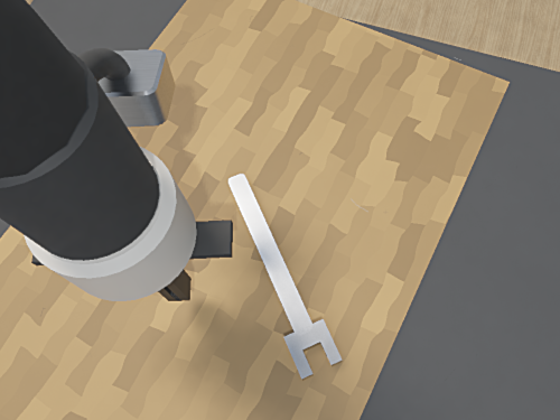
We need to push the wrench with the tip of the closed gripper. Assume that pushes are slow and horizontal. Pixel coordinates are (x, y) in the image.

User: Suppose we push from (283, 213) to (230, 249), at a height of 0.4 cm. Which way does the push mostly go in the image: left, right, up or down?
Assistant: left

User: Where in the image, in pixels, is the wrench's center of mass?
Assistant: (280, 276)

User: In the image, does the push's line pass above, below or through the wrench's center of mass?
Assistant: Above it

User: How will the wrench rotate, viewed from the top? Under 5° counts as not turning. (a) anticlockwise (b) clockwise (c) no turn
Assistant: a
